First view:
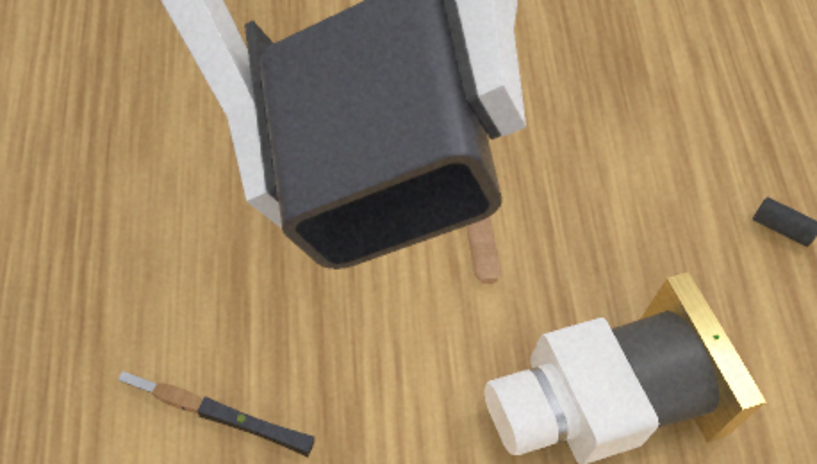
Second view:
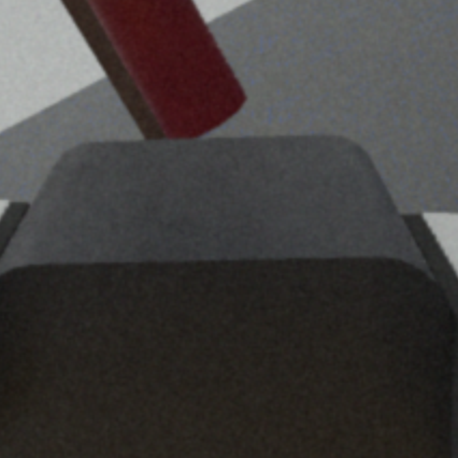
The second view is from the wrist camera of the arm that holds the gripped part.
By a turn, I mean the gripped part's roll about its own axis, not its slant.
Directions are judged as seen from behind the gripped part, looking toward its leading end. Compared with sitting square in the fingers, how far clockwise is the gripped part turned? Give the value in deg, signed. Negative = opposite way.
-3

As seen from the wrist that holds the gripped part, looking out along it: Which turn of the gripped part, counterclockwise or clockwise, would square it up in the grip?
clockwise

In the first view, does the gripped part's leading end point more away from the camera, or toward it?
toward
